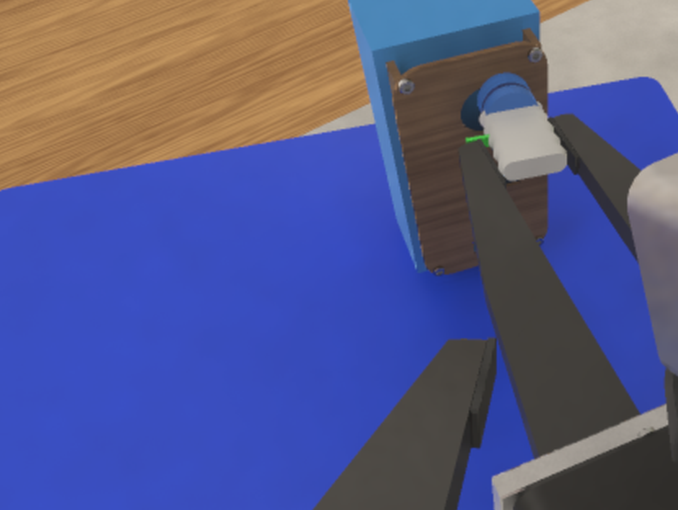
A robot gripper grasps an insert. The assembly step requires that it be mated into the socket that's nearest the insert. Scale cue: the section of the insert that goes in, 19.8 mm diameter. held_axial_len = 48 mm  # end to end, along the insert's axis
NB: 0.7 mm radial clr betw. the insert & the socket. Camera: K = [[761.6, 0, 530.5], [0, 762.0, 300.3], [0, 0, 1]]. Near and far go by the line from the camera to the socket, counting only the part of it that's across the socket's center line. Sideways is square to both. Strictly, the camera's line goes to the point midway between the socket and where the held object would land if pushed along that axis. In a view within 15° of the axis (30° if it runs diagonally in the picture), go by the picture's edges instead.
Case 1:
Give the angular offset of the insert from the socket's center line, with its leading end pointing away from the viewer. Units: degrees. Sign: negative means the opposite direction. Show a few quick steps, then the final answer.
If it were straight, the insert would be seen about 40° from end-on
It's seen about 30° from end-on
Its tail end leans 40 - 30 = 10° toward the viewer, so its leading end points away from the viewer
So: 10

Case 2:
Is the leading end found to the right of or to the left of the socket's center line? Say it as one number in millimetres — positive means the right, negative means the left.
7.5

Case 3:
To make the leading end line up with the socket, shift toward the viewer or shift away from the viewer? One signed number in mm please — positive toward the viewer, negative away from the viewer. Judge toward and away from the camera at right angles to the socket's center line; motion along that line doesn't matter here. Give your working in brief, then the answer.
Leading end at [503, 97], socket at [487, 110]
Gap along the axis ≈ 3.7 mm
Pushed straight in, it lands at [499, 91]
Its miss has a component of 9.5 px toward the viewer
Scale that way ≈ 2.12 px/mm
Offset = 9.5 / 2.12 = 4.5 mm
So: -4.5

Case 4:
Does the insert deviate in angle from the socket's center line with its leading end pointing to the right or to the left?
Right
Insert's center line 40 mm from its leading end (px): [529, 154]
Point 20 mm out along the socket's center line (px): [505, 142]
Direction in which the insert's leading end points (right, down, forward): [-0.24, -0.66, 0.71]
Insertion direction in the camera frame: [-0.37, -0.72, 0.58]
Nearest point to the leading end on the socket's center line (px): [490, 115]
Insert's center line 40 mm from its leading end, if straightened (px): [544, 164]
